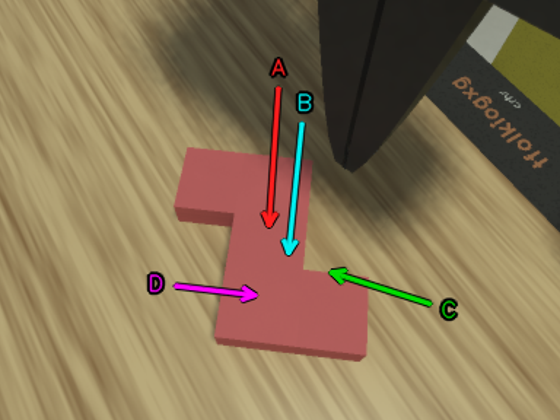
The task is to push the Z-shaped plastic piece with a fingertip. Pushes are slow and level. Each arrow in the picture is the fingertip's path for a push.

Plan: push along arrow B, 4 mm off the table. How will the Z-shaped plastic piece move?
It slides, and turns clockwise by about 25° (seen from above).
